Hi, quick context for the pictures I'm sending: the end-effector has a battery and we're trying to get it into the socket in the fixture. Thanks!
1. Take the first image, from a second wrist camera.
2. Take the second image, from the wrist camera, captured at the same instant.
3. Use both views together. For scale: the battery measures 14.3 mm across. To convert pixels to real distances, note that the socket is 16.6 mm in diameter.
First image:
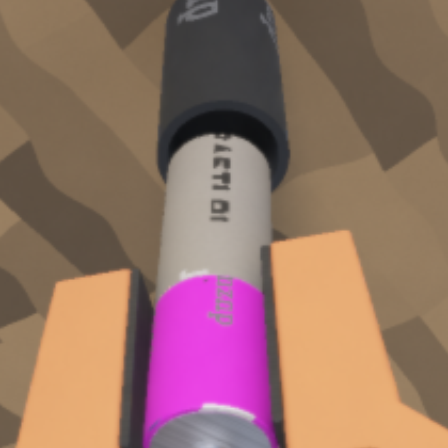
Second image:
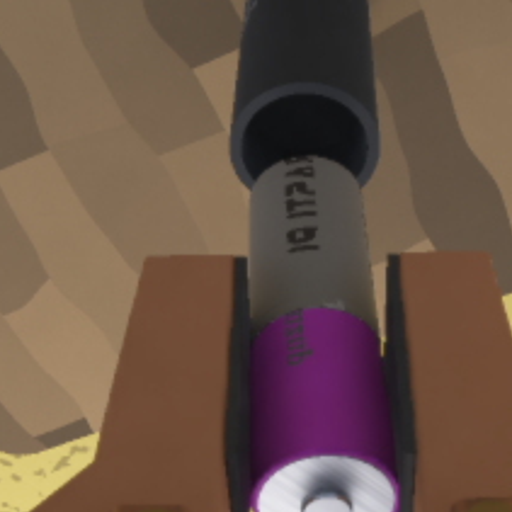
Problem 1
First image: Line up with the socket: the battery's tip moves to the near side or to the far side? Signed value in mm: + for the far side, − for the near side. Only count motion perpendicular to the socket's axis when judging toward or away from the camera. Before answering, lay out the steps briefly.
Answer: The first image: leading end at [218, 175], socket at [223, 157]
The second image: leading end at [305, 202], socket at [304, 148]
Let g be the gap along the axis, d the offset away from the first image's camera, and s the offset to the right in the first image
s ≈ -0.7 mm
In the first image it looks 2.5 mm out along the axis: 0.56 g + 0.83 d = 2.5
In the second image it looks 6.8 mm out along the axis: 0.53 g - 0.84 d - 0.14 s = 6.8
Solving: g = 8.4 mm, d = -2.7 mm
Answer: 2.7
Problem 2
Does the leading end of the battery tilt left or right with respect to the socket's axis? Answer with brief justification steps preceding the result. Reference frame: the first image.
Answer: Leading end at [218, 175]
30 mm back along its center line: [213, 323]
If it were straight, that would be at [222, 321]
The difference has a component of 8.9 px left
At about 8.47 px/mm, that's 8.9 / 8.47 = 1.1 mm
Its back end leans asin(1.1 / 30) = 2° that way, so its leading end points right
Answer: right
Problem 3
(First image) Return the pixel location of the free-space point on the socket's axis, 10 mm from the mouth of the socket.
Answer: [224, 197]
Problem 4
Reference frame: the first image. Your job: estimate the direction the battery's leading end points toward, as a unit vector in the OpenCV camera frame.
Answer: [-0.07, -0.68, 0.73]
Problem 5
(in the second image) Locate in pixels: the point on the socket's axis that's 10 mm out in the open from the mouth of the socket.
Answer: [304, 191]
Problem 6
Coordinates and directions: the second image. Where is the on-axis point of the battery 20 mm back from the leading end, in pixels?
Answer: [312, 303]
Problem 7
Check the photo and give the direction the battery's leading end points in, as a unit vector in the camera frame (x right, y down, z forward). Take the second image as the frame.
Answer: [-0.14, -0.64, 0.75]
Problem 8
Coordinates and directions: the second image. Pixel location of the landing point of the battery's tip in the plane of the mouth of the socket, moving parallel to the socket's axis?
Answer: [306, 166]
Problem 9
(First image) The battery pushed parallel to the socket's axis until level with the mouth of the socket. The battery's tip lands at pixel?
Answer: [218, 142]
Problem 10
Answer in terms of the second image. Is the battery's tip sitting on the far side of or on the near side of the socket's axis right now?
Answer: far side
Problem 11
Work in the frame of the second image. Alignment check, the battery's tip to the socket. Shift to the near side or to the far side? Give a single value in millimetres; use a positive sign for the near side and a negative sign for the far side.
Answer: 2.7
